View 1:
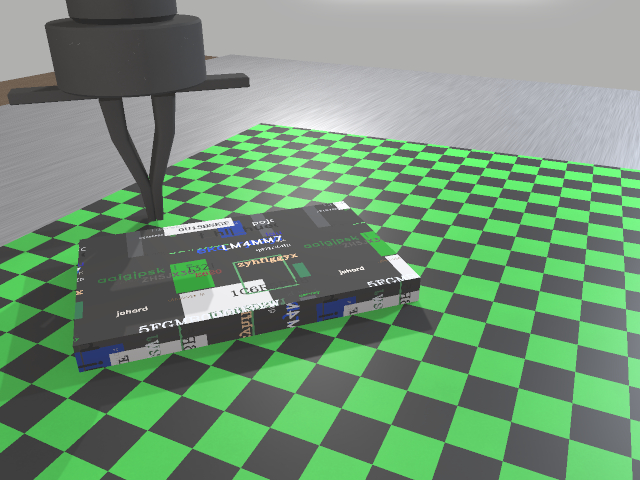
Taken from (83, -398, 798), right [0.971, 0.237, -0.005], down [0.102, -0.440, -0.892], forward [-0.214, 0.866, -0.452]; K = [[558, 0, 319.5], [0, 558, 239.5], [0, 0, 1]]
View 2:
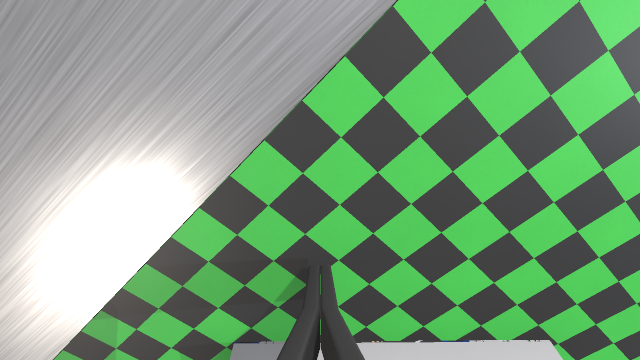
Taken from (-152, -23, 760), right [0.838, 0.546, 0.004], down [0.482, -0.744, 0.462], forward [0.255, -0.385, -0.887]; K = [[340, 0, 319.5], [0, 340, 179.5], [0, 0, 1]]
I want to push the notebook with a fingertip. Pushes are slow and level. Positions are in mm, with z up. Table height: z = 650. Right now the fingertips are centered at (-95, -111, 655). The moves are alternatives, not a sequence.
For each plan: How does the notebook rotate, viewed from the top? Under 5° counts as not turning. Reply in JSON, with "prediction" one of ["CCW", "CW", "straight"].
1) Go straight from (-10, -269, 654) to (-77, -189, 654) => {"prediction": "CW"}
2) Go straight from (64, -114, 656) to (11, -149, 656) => {"prediction": "straight"}
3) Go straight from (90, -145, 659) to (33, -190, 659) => {"prediction": "CW"}
